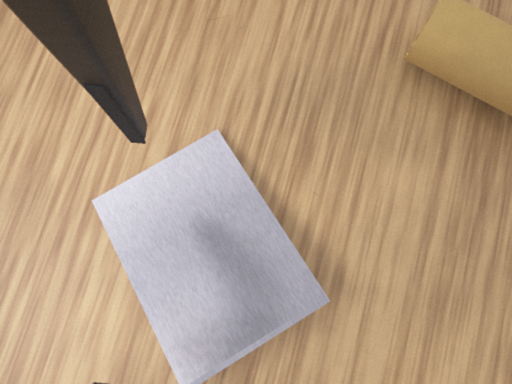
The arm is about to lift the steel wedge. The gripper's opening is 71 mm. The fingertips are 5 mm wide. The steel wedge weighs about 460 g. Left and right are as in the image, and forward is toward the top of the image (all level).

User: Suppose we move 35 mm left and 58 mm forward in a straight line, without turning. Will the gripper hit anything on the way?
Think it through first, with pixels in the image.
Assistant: Path of the gripper's tip: [121, 256] to [25, 75]
Height above the table: 50 mm to 50 mm
Nothing is in the way.
Answer: No.
